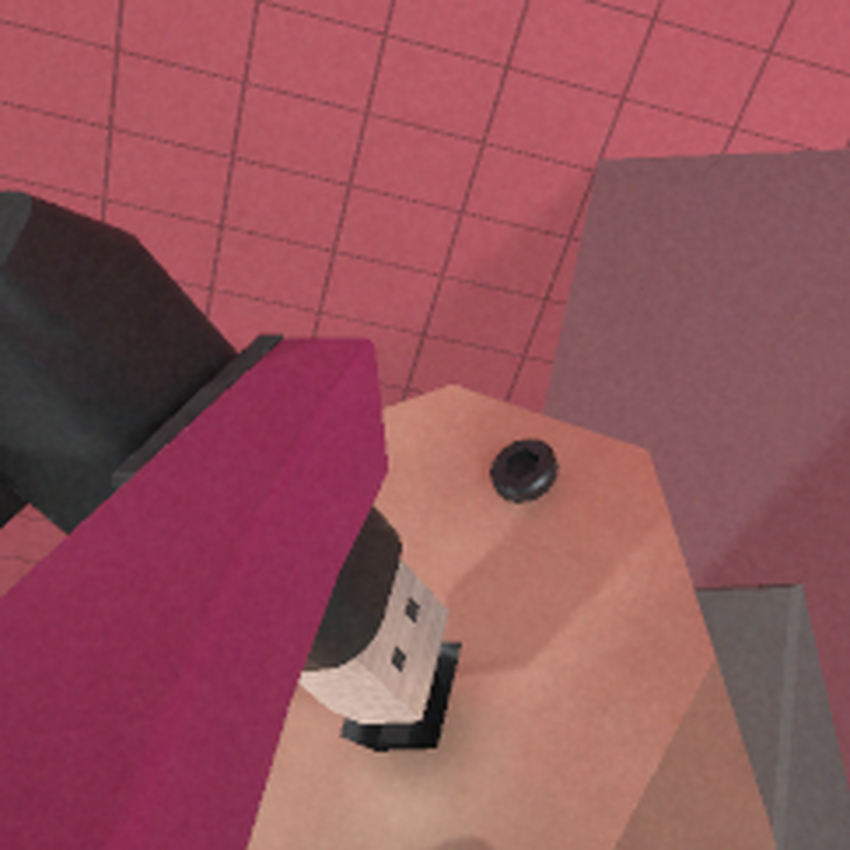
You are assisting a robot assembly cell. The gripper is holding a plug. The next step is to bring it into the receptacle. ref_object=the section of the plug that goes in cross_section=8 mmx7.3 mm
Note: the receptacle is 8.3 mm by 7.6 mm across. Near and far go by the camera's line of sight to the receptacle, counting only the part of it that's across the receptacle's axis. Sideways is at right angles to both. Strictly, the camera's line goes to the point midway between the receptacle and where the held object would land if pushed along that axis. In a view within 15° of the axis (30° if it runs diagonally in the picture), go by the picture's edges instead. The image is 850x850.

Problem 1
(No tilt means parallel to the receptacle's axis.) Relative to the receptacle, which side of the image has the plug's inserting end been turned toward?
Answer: Right
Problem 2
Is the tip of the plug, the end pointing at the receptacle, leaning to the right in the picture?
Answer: Yes
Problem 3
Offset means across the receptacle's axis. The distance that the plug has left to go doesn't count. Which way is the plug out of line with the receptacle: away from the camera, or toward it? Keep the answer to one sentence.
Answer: It is out of line toward the camera.
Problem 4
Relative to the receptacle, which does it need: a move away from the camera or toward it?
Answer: away
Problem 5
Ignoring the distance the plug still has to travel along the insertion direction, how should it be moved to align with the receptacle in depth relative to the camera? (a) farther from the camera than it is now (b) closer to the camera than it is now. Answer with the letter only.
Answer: a
